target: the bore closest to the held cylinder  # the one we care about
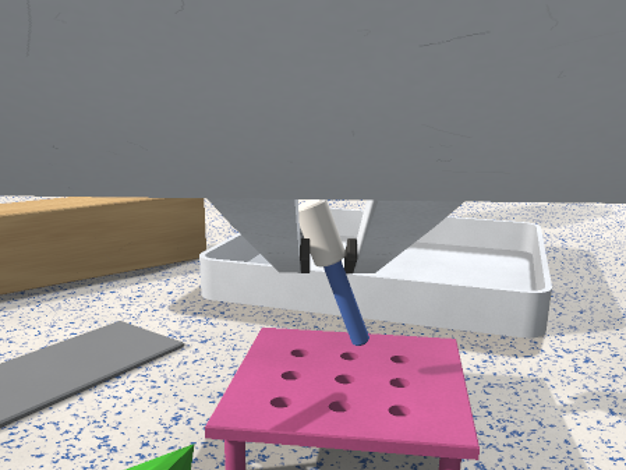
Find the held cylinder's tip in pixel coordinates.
(361, 342)

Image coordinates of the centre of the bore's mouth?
(344, 379)

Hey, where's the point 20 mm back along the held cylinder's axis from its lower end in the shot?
(336, 276)

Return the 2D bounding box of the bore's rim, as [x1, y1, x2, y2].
[334, 374, 355, 384]

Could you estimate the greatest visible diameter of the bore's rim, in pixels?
20

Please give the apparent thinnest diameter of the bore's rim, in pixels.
9

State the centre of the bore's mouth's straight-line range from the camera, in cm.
16.7 cm

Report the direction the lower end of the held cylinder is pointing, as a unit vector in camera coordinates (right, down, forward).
[0.34, 0.89, 0.30]

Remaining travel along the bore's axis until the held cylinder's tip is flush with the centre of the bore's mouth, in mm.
10.1 mm

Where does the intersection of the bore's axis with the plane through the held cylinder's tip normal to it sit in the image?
(345, 344)

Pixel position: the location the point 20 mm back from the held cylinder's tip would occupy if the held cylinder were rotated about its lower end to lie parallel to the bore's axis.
(364, 271)

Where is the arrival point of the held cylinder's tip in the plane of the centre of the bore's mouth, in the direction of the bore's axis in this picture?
(360, 377)

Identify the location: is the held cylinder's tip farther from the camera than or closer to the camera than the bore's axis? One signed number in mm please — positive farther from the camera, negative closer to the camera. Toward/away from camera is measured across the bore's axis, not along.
1.6

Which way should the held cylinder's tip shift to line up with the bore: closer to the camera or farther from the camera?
closer

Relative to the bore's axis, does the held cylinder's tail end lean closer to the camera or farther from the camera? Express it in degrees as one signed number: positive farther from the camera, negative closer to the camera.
-2

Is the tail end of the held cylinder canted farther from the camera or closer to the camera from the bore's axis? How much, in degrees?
2° closer

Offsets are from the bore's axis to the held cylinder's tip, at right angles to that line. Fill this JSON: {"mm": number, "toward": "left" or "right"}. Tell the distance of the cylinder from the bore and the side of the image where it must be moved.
{"mm": 4.2, "toward": "left"}

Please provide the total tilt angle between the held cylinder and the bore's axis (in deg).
21
